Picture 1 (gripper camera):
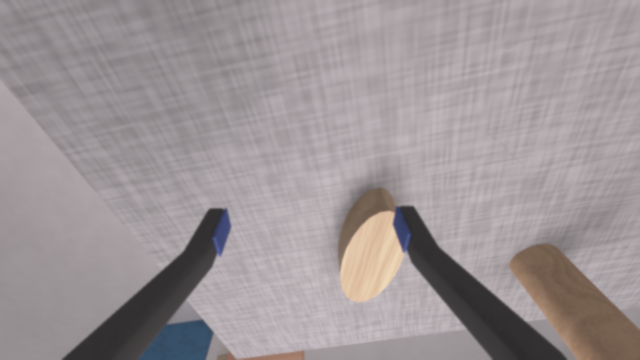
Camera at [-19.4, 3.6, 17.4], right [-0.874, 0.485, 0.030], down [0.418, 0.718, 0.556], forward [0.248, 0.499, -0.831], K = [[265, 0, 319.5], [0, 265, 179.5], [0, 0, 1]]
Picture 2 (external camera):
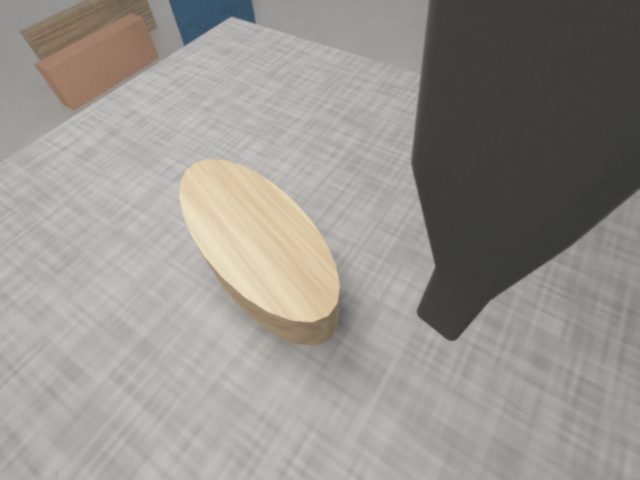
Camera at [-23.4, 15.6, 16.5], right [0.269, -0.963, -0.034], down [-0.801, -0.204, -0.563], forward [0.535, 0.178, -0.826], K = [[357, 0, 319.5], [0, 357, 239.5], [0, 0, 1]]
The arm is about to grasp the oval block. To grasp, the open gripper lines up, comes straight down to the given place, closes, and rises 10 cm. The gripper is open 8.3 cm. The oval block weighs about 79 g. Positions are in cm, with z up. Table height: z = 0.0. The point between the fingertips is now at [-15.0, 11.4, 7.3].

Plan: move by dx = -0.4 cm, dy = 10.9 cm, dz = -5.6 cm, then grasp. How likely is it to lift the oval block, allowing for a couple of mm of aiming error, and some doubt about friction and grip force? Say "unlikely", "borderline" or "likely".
likely

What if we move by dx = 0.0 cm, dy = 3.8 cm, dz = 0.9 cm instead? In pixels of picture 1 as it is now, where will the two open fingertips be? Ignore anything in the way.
[270, 272] and [421, 269]

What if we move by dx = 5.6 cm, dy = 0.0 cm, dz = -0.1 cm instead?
[150, 255] and [299, 252]
